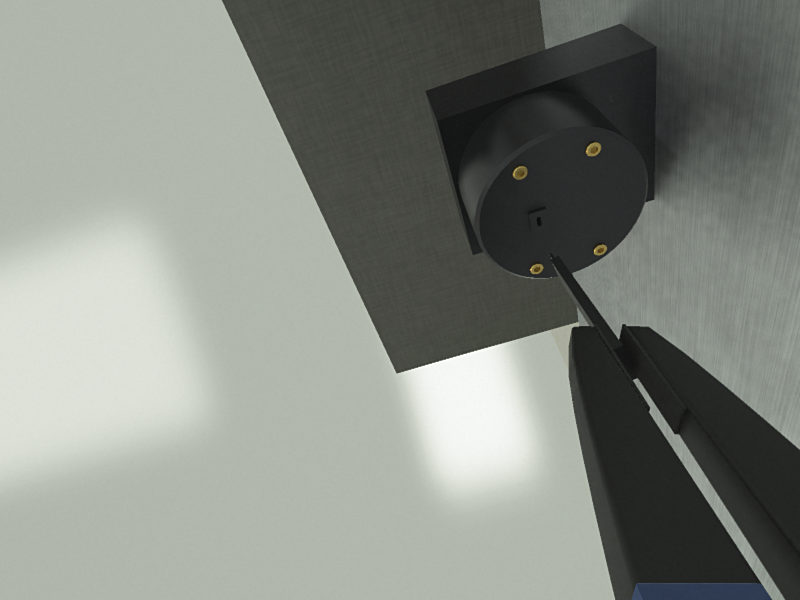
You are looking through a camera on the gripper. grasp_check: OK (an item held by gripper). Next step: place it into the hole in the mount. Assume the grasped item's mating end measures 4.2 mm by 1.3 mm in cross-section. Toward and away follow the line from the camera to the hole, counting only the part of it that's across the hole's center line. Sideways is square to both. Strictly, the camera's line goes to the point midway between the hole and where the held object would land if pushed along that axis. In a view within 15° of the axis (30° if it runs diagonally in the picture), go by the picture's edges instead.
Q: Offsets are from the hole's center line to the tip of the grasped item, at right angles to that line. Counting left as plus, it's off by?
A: 2.2 mm
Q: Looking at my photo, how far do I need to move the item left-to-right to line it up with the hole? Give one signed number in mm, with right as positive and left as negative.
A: +2.2 mm
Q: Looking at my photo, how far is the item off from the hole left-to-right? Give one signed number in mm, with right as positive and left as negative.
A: -2.2 mm
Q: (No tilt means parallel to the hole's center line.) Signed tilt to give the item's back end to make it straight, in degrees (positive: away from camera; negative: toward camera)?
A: +20°
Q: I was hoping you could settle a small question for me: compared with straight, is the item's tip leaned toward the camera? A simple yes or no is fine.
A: No
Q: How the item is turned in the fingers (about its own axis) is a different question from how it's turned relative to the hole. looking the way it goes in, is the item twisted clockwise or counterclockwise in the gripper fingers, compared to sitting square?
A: counterclockwise
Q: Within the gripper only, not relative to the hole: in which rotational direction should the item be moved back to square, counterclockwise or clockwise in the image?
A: Clockwise
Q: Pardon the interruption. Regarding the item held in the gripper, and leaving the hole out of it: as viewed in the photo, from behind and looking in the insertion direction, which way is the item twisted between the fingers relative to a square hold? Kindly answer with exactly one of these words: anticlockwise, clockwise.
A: anticlockwise
